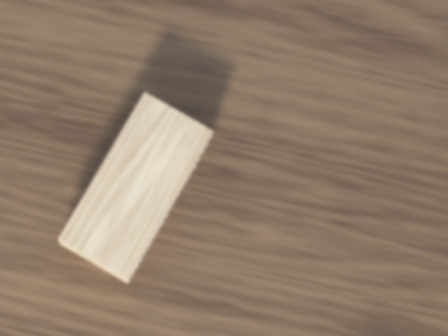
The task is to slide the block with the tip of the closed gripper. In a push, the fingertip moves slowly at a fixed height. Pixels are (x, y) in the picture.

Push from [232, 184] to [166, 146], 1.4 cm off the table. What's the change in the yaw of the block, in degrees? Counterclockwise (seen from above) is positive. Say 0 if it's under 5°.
34
